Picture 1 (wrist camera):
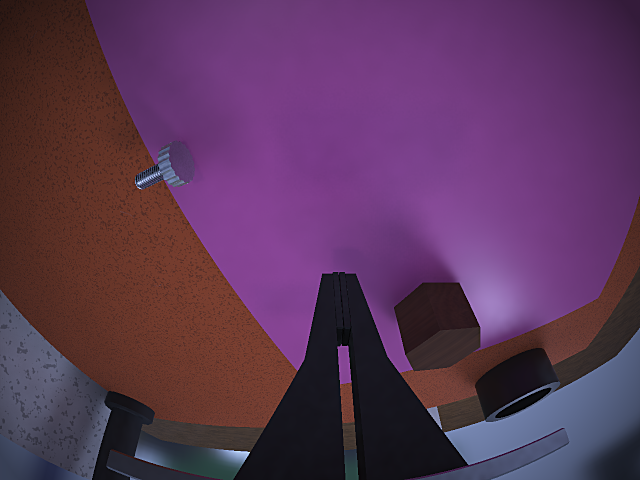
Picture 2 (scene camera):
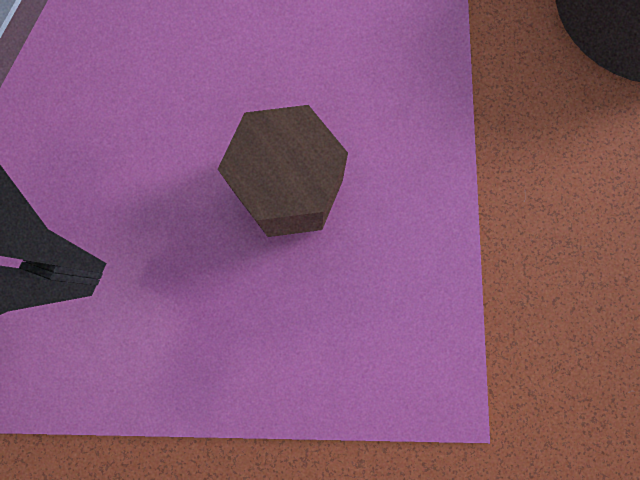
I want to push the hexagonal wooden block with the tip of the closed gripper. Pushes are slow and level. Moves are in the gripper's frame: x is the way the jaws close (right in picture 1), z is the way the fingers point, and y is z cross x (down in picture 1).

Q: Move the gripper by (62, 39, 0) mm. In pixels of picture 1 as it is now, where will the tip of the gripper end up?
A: (444, 328)

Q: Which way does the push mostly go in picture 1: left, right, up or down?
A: right

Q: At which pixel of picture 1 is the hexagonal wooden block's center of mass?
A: (437, 327)

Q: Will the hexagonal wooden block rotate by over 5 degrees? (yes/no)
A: yes

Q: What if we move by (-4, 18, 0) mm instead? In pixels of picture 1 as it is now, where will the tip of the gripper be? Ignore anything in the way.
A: (326, 309)

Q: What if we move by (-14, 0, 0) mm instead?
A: (305, 281)

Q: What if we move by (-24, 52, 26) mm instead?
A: (290, 311)
